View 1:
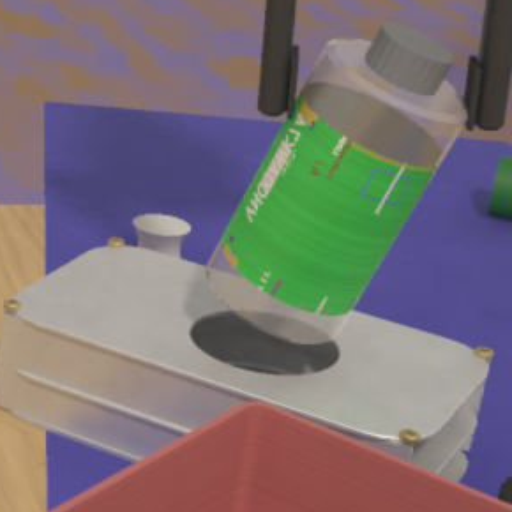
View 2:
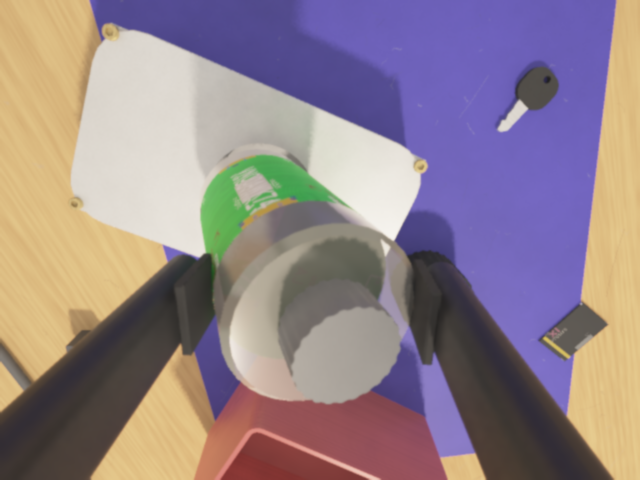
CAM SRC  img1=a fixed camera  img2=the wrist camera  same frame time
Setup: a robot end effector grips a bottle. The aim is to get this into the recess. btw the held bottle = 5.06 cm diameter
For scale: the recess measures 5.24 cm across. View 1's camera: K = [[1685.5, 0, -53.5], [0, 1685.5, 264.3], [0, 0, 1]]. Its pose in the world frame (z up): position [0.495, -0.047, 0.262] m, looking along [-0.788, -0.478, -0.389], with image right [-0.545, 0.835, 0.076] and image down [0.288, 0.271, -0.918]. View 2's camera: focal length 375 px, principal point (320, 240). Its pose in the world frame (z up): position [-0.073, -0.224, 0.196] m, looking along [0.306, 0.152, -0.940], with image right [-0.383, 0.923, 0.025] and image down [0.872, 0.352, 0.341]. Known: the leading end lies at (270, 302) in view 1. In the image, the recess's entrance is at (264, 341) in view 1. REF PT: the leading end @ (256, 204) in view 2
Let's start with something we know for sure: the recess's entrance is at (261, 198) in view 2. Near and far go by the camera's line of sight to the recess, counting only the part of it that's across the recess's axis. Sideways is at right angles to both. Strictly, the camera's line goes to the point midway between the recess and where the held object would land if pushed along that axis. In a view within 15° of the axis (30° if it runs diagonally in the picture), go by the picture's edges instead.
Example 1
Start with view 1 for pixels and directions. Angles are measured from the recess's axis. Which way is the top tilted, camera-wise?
Toward the camera.
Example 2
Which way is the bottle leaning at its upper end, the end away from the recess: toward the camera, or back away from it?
Toward the camera
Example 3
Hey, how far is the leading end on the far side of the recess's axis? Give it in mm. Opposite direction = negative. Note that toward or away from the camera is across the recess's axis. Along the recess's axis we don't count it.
0.5
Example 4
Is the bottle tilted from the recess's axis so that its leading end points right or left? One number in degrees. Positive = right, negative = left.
-18
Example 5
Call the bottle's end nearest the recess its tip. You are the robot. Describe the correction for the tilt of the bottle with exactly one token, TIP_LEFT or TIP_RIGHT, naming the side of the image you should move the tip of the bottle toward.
TIP_RIGHT
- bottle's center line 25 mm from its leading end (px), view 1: (303, 244)
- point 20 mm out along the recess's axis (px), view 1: (273, 289)
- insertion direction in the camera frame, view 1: [-0.08, 0.92, 0.39]
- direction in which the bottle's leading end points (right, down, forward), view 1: [-0.36, 0.80, 0.48]
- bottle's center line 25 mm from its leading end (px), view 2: (268, 224)
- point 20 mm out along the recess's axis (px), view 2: (256, 209)
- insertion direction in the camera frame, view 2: [-0.02, -0.34, 0.94]
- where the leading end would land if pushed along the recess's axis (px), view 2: (260, 197)
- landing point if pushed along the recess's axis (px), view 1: (263, 340)
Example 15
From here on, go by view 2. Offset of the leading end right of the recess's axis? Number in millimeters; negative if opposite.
-0.5
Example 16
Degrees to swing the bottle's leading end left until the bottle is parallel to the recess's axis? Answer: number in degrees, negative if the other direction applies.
-18
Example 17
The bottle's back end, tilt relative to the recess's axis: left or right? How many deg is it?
right, 18°
